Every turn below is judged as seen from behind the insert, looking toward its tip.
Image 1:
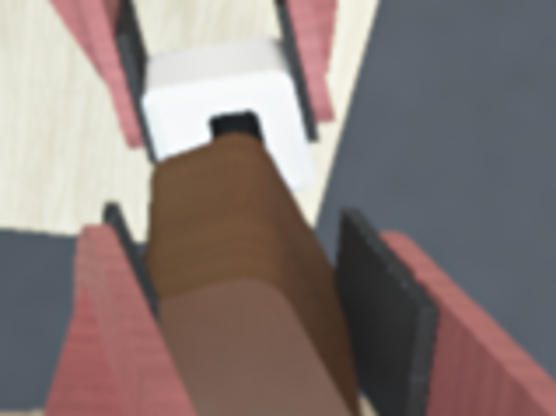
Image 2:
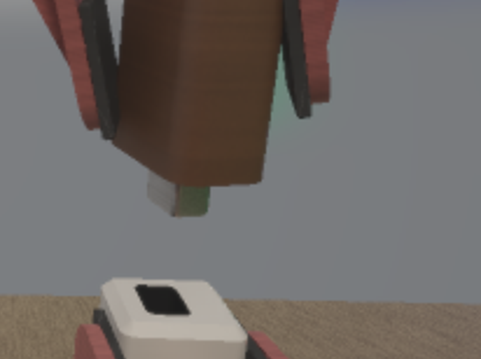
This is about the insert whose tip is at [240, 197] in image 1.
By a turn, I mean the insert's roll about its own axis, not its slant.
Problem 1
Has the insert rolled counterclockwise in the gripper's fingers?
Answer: yes
